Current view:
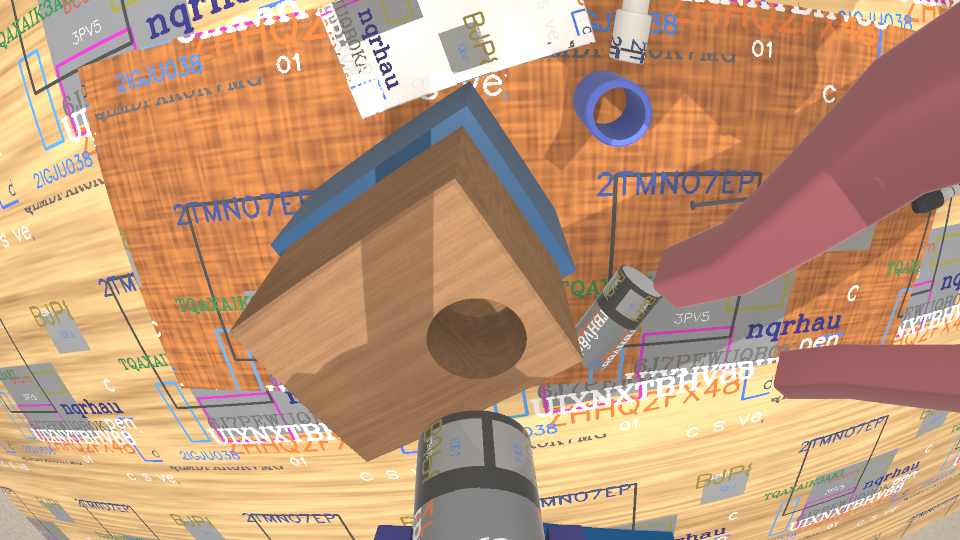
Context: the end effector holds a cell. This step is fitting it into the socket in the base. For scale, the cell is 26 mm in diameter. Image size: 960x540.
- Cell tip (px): [474, 448]
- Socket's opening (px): [476, 340]
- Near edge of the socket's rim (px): [477, 298]
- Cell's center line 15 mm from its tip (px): [476, 501]
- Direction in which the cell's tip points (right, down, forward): [-0.04, -0.50, 0.86]
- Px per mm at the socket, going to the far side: 3.0
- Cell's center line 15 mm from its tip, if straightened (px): [473, 499]
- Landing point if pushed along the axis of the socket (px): [475, 365]
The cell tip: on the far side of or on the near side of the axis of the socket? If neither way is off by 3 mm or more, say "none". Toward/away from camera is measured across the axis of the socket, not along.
Far side
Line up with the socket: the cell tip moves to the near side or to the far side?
Near side
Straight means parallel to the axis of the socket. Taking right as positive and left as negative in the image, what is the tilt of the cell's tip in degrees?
-2°
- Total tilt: 3°
